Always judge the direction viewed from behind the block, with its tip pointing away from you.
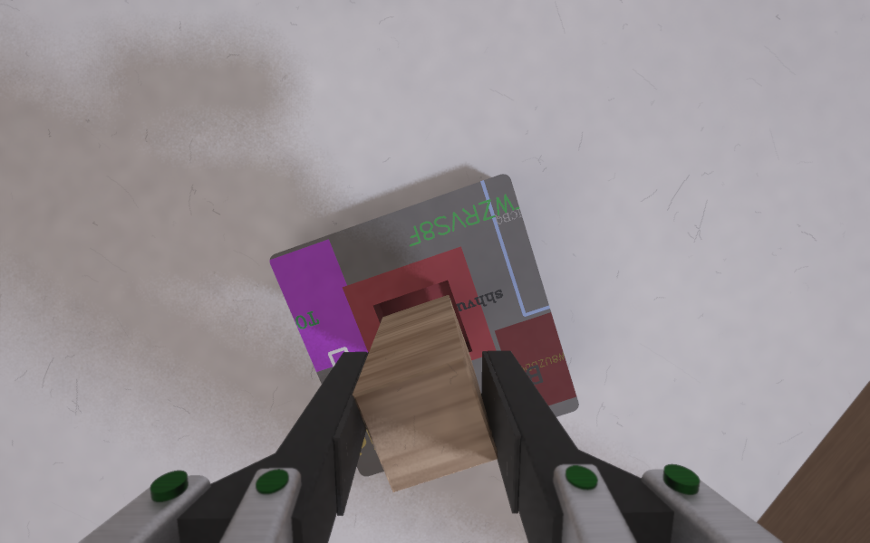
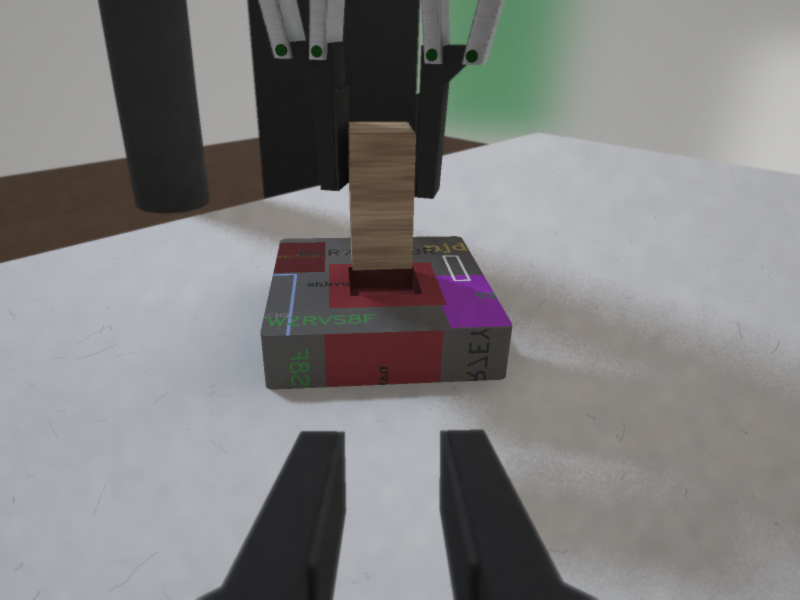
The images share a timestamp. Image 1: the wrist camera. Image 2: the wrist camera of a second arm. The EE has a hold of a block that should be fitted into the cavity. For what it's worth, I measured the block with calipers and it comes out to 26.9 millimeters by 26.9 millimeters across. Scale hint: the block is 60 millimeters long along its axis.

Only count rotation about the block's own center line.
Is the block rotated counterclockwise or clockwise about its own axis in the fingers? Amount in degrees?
Counterclockwise, 19°
